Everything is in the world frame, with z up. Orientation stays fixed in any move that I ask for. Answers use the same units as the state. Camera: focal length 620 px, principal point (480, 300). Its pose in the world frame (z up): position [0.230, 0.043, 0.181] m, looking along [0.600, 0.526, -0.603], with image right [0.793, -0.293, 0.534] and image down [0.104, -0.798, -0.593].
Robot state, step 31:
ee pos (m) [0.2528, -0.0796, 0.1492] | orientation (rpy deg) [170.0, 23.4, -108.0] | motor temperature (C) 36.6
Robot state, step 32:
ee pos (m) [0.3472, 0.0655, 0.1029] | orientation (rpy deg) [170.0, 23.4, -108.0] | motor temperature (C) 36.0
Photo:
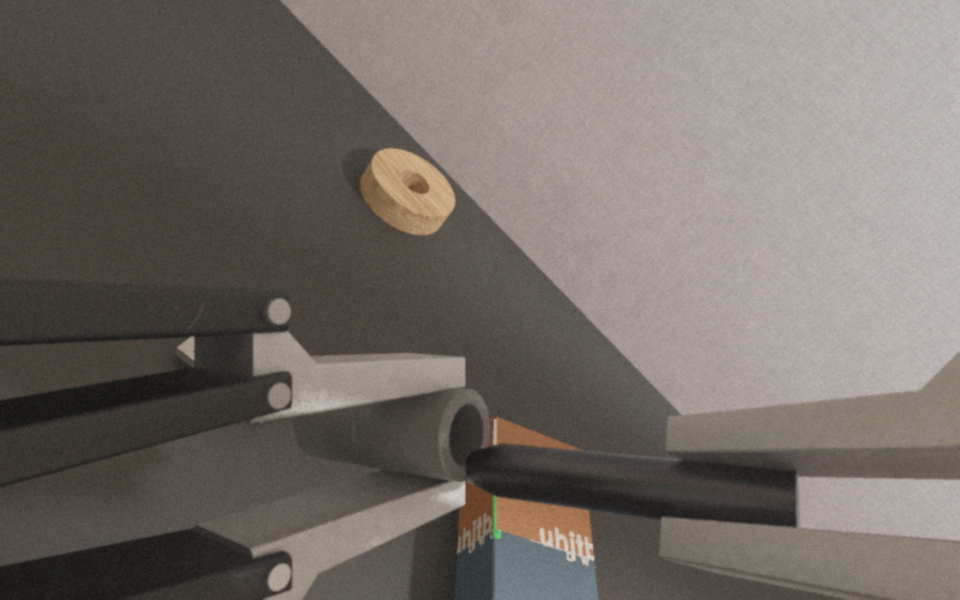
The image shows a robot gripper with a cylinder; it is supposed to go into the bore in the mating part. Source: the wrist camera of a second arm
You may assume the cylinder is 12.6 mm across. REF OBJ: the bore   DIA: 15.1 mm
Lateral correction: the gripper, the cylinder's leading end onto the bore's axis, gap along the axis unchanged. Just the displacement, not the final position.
[-0.0029, 0.0060, 0.0052]

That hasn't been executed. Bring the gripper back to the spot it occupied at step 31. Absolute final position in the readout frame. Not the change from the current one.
[0.2528, -0.0796, 0.1492]
